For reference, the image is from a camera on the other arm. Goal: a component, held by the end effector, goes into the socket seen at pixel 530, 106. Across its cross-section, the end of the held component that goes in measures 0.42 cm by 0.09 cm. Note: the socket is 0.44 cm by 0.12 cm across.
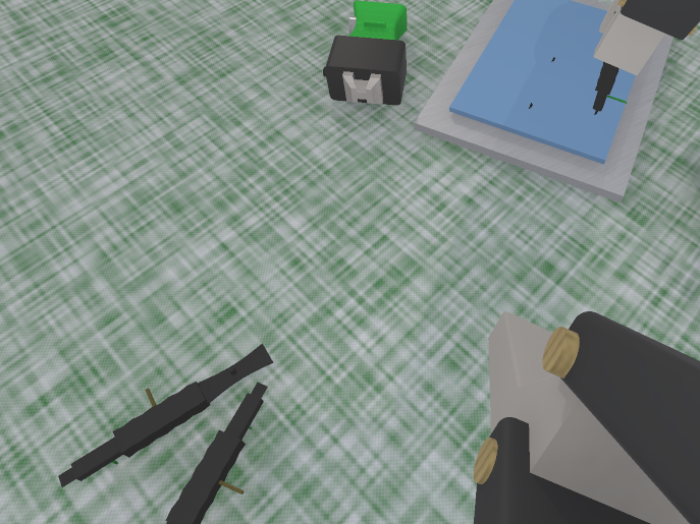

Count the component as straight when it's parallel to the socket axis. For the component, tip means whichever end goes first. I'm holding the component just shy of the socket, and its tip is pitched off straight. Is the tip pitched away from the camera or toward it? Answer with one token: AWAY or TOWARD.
AWAY
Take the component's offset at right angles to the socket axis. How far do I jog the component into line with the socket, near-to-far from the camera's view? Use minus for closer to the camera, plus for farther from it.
+13.4 mm
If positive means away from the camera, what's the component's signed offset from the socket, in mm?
-13.4 mm
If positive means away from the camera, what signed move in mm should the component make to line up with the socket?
+13.4 mm
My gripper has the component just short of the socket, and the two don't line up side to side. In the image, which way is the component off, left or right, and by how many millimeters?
Right, 30.1 mm
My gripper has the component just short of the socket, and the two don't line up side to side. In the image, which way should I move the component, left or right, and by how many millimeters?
Left, 30.1 mm
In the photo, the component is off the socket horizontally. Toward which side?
The right side
